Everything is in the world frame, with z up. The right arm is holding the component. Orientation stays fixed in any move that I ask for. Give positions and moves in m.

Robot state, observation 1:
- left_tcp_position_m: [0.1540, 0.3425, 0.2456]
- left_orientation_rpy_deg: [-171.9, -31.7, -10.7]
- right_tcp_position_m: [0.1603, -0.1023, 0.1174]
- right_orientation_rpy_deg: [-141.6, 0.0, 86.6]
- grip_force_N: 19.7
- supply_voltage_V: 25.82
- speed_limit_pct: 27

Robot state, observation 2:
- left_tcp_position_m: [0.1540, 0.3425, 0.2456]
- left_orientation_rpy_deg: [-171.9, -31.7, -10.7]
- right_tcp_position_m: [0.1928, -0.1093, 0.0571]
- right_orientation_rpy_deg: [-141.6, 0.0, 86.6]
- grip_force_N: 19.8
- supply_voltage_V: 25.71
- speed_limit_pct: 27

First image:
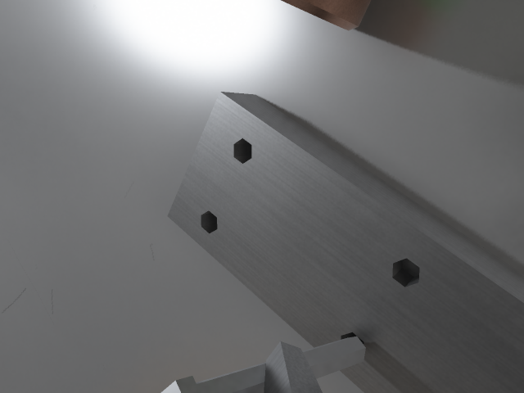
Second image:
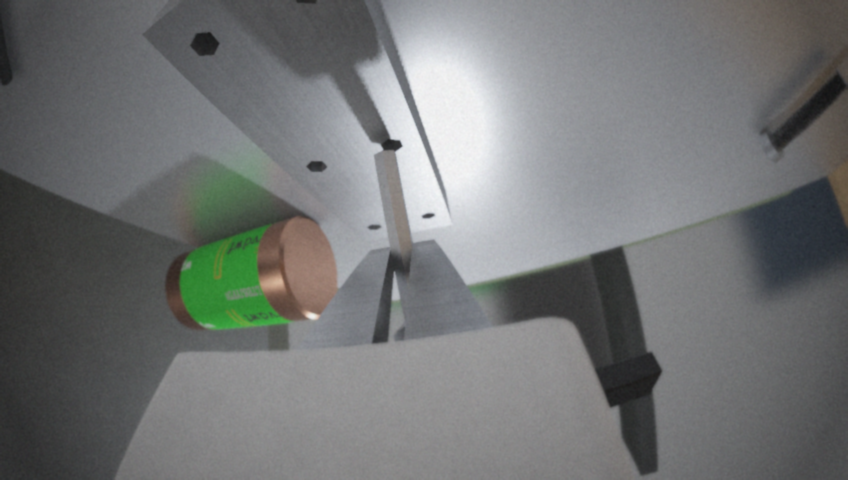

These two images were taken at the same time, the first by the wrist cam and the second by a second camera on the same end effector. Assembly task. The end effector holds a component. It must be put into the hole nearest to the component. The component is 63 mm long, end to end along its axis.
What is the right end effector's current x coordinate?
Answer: 0.1928
